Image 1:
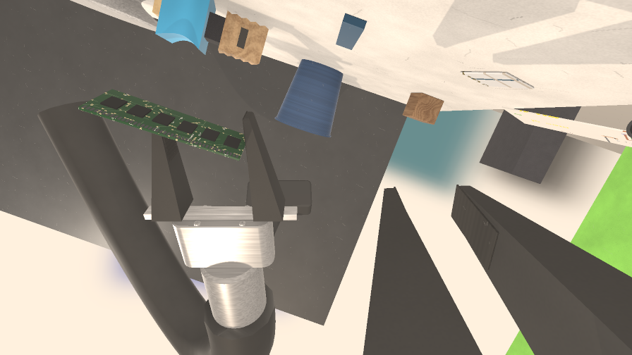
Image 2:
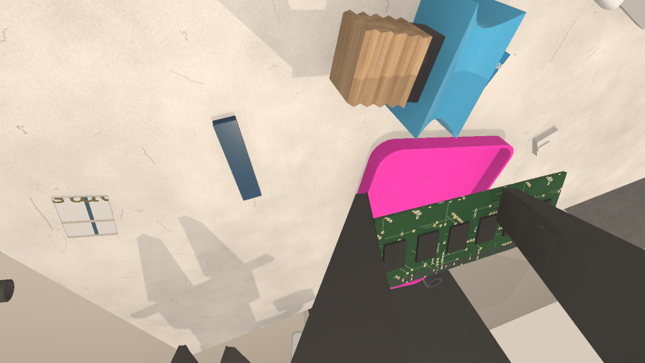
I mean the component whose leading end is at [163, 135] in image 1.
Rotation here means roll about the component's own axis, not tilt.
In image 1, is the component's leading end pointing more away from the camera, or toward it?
Toward
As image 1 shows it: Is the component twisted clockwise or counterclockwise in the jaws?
Clockwise
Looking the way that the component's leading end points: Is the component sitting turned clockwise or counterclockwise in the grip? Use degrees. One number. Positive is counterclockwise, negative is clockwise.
21
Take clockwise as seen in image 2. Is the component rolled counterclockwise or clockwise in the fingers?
Counterclockwise
